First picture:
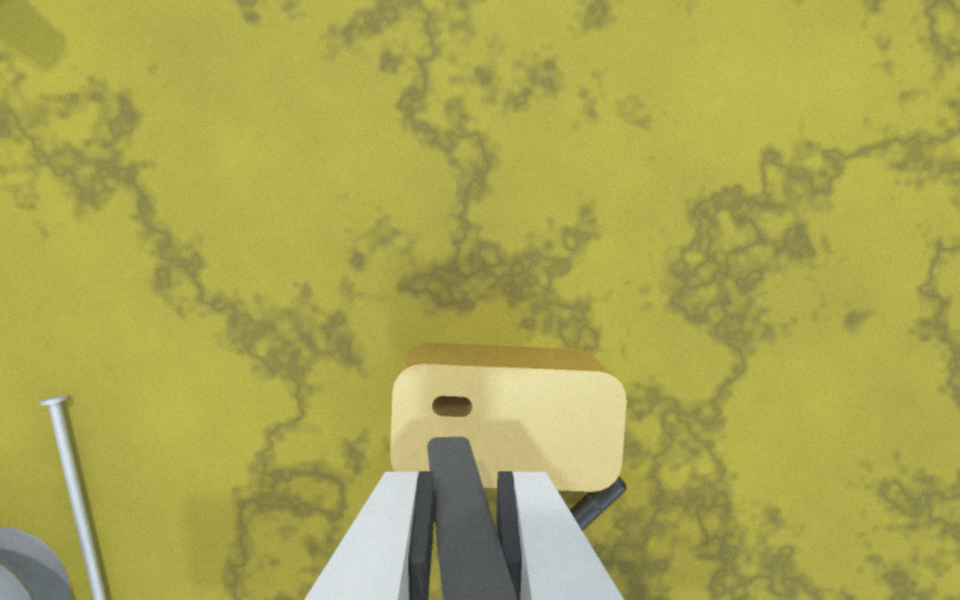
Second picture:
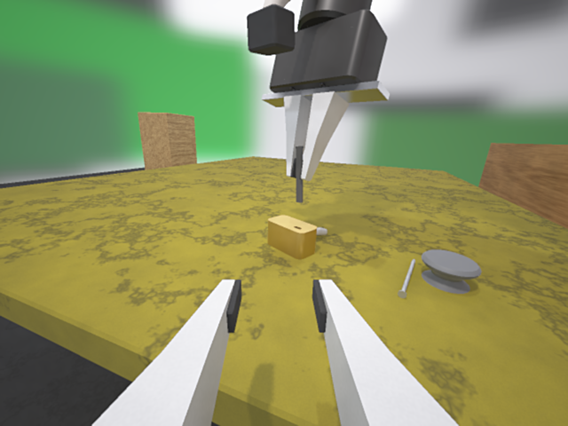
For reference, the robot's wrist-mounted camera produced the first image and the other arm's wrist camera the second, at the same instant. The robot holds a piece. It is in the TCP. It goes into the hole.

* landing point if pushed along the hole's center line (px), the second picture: (297, 227)
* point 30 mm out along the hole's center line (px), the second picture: (299, 199)
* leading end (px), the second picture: (299, 202)

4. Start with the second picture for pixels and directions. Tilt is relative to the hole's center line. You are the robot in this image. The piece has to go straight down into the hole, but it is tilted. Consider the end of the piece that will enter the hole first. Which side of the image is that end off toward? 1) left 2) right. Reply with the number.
2

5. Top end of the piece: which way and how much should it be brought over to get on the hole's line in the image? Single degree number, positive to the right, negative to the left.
4°
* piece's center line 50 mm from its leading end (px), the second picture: (299, 150)
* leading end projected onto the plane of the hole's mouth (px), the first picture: (452, 407)
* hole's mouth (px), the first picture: (452, 406)
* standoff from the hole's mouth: 27 mm
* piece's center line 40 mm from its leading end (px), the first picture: (470, 554)
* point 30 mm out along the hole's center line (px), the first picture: (448, 449)

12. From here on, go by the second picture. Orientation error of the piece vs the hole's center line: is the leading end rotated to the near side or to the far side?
near side
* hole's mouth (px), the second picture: (297, 227)

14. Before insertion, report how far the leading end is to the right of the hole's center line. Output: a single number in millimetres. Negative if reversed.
0
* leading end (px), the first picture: (448, 446)
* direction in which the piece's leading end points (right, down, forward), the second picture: [0.02, 0.97, 0.23]

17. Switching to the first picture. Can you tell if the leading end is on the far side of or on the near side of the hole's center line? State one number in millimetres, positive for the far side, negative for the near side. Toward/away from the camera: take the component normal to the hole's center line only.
0

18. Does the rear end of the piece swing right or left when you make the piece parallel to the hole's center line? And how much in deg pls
left, 6 deg

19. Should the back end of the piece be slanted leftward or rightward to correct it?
It should be slanted leftward.
